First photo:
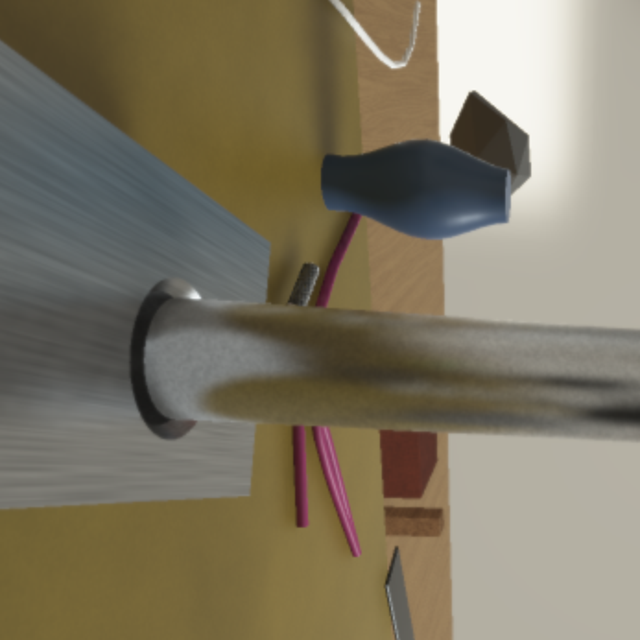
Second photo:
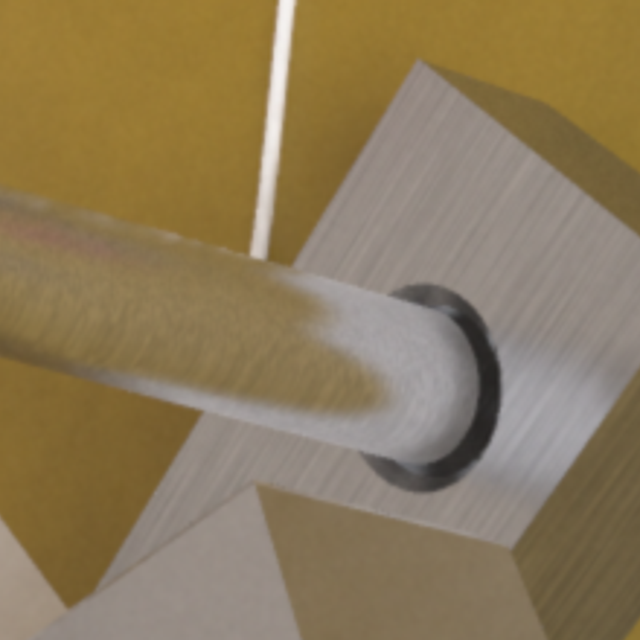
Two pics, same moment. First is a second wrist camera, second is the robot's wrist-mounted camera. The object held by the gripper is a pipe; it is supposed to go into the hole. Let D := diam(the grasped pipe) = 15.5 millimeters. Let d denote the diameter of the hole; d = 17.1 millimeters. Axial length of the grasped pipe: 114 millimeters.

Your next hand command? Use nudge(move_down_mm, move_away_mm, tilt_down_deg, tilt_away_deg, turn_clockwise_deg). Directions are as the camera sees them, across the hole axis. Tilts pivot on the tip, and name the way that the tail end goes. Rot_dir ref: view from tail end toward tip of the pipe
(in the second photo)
nudge(0.1, -0.1, 0, 0, 0)
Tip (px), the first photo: (177, 358)
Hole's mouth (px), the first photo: (175, 359)
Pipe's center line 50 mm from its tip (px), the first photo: (572, 382)
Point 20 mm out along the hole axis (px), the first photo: (339, 367)
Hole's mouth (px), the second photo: (418, 385)
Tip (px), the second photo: (416, 384)
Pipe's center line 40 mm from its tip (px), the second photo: (85, 293)
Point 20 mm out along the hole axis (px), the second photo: (257, 340)
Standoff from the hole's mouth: 0.2 mm
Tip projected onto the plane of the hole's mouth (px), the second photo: (417, 384)
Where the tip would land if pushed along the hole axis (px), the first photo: (175, 358)
